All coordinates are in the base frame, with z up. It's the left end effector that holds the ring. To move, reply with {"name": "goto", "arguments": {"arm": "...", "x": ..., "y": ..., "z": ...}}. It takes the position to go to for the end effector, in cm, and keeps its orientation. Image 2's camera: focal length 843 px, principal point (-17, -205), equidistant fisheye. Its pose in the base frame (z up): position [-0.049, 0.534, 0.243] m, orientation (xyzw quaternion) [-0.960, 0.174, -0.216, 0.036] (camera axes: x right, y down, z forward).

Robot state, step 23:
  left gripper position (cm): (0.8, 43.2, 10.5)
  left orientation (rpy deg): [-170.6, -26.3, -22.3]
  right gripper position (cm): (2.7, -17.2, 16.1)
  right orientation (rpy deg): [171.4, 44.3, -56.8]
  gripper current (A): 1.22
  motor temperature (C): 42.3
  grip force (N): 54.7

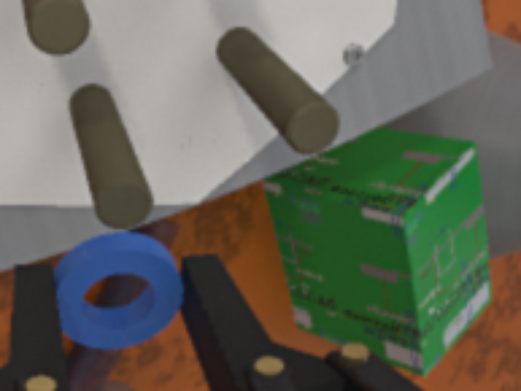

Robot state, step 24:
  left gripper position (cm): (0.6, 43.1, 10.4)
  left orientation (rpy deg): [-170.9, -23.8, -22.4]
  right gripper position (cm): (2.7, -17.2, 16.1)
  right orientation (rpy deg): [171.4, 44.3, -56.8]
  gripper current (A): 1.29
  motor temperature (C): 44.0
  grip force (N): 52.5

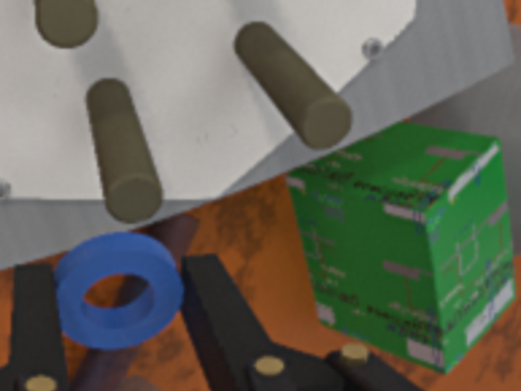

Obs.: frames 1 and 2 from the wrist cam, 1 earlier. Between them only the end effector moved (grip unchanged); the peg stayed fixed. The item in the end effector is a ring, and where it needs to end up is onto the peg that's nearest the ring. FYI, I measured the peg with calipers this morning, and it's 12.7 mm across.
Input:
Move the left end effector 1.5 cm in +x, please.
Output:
{"name": "goto", "arguments": {"arm": "left", "x": 2.1, "y": 43.1, "z": 10.4}}
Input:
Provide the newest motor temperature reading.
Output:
44.0 C
